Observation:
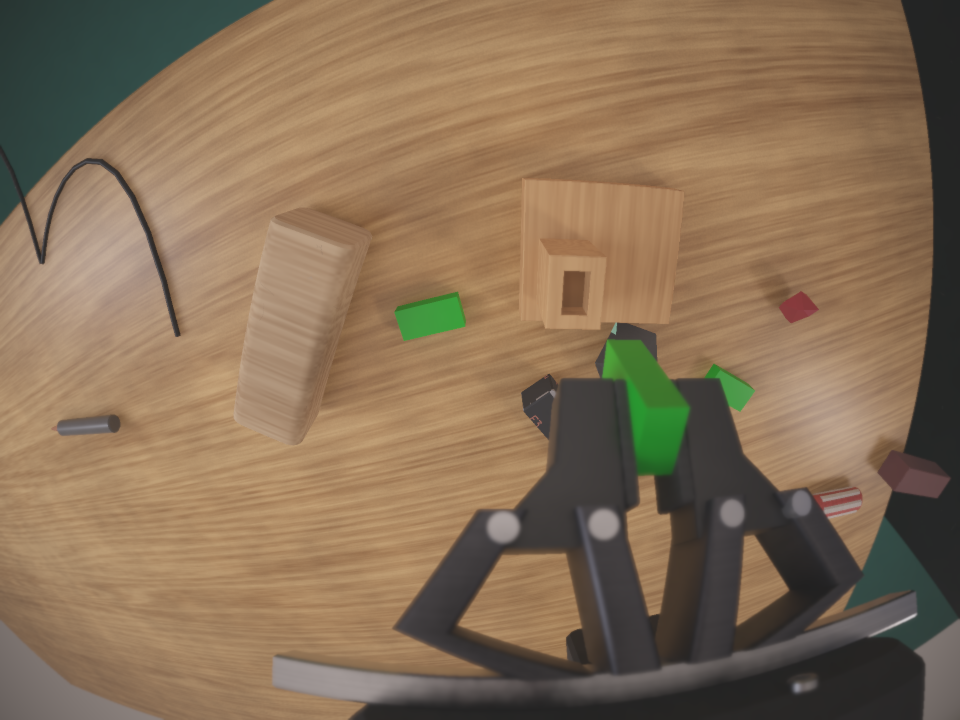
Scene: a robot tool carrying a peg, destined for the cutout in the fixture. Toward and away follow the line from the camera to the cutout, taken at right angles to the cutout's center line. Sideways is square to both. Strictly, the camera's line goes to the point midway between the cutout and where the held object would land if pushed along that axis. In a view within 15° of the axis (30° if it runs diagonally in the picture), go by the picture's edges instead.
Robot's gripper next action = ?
It's lined up and straight, so guide it straight in.

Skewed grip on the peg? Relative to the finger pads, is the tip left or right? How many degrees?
0.0 degrees

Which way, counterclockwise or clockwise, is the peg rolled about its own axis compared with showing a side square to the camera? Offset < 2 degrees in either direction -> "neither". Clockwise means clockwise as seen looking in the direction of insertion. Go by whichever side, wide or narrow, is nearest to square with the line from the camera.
Clockwise
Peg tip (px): [620, 369]
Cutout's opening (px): [576, 293]
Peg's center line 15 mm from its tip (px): [639, 404]
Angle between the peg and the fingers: 36.3 degrees
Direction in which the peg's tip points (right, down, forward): [0.02, -0.43, 0.90]

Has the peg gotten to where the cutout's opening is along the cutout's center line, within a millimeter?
No
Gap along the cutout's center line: 55.2 mm
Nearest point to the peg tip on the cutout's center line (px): [620, 369]
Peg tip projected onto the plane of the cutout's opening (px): [575, 293]
